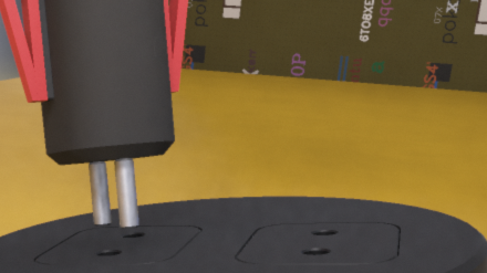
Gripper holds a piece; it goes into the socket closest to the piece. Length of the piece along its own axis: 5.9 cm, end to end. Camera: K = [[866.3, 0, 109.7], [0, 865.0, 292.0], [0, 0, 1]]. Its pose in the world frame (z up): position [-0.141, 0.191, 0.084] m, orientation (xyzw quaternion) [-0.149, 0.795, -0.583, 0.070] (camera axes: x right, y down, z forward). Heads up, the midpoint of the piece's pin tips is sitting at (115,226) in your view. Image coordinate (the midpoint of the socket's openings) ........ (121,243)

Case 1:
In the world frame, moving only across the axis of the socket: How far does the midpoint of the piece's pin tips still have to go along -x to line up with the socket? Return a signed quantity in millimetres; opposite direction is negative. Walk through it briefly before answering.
Move right ≈ 1.0 mm, along [-0.93, -0.33, 0.14]
Move farther from the camera ≈ 0.2 mm, along [0.32, -0.95, -0.05]
x: 1.0 × -0.93 + 0.2 × 0.32 = -0.9 mm
So: 0.9
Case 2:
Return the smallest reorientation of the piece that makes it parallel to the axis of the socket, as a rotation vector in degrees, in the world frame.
[-6, -3, 1]
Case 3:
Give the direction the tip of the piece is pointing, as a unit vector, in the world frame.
[-0.20, 0.11, -0.97]
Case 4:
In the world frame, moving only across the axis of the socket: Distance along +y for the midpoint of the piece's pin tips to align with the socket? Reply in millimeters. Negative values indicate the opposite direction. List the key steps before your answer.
Move right ≈ 1.0 mm, along [-0.93, -0.33, 0.14]
Move farther from the camera ≈ 0.2 mm, along [0.32, -0.95, -0.05]
y: 1.0 × -0.33 + 0.2 × -0.95 = -0.5 mm
So: -0.5
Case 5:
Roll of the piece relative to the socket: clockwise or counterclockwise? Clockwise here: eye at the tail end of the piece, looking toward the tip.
counterclockwise
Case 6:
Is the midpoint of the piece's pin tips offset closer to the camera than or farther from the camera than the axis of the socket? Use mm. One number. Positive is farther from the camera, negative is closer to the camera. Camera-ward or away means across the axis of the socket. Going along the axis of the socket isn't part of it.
-0.2
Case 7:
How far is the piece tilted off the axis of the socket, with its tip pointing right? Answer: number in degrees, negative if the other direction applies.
1
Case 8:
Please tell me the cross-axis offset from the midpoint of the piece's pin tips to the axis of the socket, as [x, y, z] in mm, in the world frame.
[-0.9, -0.5, 0.1]
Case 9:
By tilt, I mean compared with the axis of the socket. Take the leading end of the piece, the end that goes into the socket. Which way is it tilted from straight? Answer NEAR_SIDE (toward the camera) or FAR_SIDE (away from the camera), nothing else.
NEAR_SIDE
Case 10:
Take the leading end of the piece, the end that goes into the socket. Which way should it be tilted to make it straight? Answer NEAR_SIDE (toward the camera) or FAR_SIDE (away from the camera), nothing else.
FAR_SIDE
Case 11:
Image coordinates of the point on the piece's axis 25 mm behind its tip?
(105,120)
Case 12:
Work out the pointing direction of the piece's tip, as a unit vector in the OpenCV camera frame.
[0.09, 0.99, 0.14]
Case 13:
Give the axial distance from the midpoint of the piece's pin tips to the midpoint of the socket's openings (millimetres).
4.2
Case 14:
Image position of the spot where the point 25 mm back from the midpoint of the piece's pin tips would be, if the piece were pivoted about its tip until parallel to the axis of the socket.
(107,120)
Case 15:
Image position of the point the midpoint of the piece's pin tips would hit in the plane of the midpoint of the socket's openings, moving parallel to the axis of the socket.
(117,244)
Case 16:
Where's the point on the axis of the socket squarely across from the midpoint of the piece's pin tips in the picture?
(120,226)
